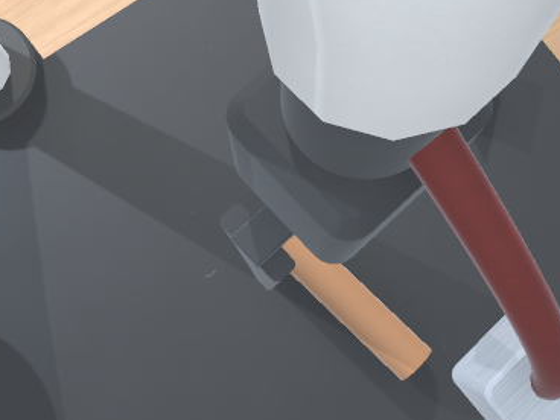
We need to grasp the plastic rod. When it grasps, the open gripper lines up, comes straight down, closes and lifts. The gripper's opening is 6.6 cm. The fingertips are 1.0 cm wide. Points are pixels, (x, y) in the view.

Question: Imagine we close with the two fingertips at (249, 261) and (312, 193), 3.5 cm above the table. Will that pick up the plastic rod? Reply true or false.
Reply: false
